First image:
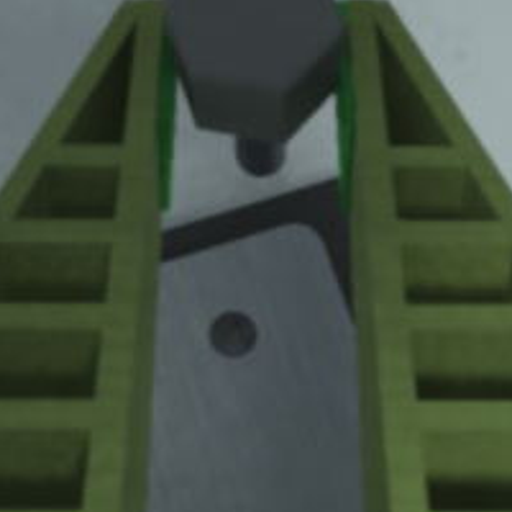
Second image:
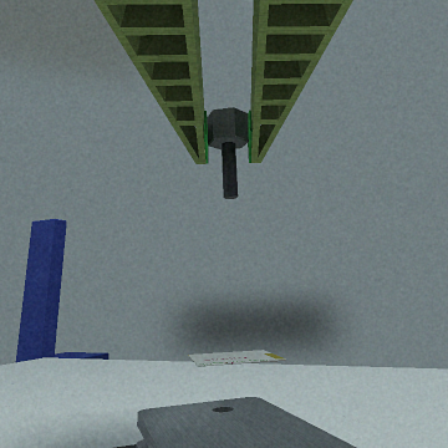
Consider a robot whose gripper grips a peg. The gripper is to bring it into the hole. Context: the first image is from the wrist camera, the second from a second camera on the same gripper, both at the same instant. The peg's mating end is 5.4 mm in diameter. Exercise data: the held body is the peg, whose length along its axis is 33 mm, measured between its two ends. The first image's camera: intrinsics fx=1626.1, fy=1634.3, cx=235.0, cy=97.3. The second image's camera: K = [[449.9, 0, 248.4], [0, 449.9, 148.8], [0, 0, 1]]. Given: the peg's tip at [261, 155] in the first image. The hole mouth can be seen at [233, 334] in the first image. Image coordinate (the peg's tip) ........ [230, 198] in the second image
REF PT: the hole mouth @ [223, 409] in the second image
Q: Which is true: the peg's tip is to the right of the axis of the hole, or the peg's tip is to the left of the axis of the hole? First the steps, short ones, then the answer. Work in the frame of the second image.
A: Leading end at [230, 198], hole at [223, 409]
Gap along the axis ≈ 68.7 mm
Pushed straight in, it lands at [234, 409]
Its miss has a component of 11.8 px right
Scale that way ≈ 3.13 px/mm
Offset = 11.8 / 3.13 = 3.8 mm
Answer: Right
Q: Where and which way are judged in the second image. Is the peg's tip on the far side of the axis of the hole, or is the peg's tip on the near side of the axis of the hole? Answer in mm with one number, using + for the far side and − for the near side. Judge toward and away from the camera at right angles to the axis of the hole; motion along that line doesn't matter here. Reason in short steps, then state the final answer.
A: The second image: leading end at [230, 198], hole at [223, 409]
The first image: leading end at [261, 155], hole at [233, 334]
Let g be the gap along the axis, d the offset away from the second image's camera, and s the offset to the right in the second image
s ≈ 3.8 mm
In the second image it looks 66.9 mm out along the axis: 0.98 g + 0.21 d = 66.9
In the first image it looks 18.5 mm out along the axis: 0.29 g + 0.96 d - 0.04 s = 18.5
Solving: g = 68.5 mm, d = -1.3 mm
Answer: -1.3
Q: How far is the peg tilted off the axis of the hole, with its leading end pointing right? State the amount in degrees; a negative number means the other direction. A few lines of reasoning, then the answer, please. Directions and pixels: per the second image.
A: Leading end at [230, 198]
30 mm back along its center line: [227, 121]
If it were straight, that would be at [229, 121]
The difference has a component of 1.8 px left
At about 2.59 px/mm, that's 1.8 / 2.59 = 0.7 mm
Its top leans asin(0.7 / 30) = 1° that way, so its leading end points right
Answer: 1
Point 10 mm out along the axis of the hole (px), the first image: [232, 313]
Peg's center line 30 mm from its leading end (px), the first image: [254, 24]
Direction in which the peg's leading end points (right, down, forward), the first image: [0.03, 0.42, 0.91]
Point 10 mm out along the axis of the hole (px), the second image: [222, 375]
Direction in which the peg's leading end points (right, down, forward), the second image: [0.05, 0.95, -0.30]
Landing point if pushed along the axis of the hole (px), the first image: [259, 342]
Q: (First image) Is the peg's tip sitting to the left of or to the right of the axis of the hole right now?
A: Right
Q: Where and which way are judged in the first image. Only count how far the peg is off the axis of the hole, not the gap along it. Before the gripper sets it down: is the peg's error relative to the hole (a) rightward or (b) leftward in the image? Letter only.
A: a
